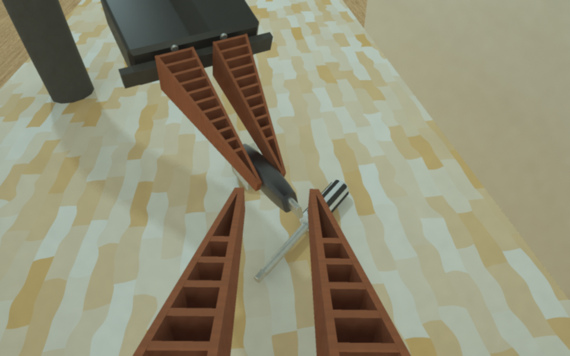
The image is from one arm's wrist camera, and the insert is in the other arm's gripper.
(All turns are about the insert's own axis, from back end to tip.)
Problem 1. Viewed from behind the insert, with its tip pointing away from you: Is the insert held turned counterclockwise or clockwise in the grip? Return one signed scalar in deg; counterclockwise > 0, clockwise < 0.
-7
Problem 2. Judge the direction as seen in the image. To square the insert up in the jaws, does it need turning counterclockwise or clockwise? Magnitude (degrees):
Clockwise, 7 degrees
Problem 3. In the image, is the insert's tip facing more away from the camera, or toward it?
Toward
